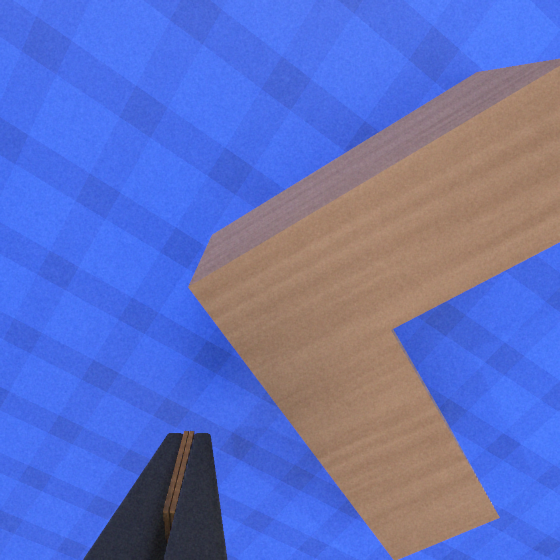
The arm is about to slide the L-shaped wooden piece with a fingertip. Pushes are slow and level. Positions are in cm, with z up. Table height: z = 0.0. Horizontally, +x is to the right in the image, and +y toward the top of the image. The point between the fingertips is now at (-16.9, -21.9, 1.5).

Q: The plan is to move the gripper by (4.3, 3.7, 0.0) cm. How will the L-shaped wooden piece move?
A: It slides along with almost no turn.
